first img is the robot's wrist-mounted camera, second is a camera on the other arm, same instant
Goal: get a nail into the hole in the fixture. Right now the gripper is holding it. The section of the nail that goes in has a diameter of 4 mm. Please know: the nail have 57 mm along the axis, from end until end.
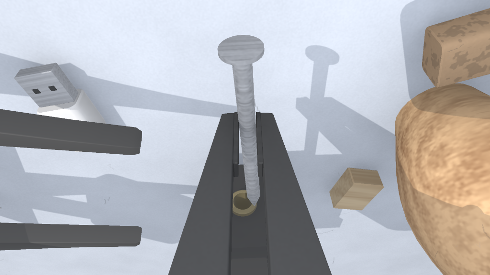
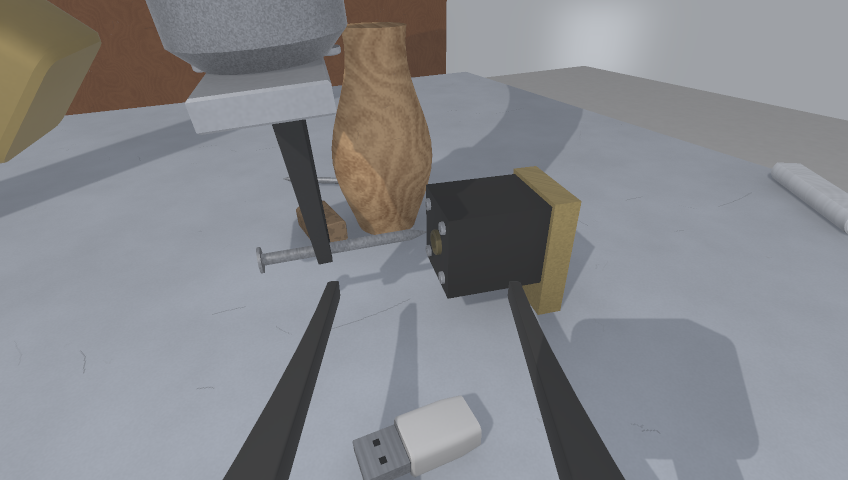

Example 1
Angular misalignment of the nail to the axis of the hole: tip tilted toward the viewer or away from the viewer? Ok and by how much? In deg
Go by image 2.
Away, 2.6°
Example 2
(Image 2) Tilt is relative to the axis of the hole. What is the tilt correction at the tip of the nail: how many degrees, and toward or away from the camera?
2.6° toward the camera
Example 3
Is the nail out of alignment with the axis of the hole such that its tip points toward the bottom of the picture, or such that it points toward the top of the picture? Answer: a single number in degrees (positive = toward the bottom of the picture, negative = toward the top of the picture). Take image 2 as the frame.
-1.7
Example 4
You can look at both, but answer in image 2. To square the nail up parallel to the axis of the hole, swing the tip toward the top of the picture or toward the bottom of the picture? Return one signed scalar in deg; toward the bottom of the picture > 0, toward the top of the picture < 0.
1.7
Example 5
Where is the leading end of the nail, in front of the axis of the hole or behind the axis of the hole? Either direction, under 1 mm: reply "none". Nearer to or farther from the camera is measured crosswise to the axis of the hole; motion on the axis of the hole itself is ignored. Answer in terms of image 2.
Behind
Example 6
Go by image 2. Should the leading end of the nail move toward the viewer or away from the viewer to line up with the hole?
Toward
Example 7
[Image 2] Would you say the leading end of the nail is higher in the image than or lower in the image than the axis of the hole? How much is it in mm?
Higher, 4.2 mm
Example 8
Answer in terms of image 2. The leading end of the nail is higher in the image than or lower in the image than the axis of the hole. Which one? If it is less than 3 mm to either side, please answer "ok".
Higher
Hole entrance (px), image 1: (242, 201)
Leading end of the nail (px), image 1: (254, 205)
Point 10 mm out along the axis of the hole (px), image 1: (242, 183)
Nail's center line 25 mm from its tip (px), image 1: (250, 155)
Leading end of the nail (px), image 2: (426, 231)
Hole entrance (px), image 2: (433, 242)
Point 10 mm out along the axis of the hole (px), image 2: (406, 246)
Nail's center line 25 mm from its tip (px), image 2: (356, 243)
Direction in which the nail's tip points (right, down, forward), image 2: [0.96, -0.17, 0.24]
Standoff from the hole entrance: 1.8 mm
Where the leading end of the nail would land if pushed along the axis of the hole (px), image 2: (430, 231)
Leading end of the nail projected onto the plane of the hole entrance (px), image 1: (254, 207)
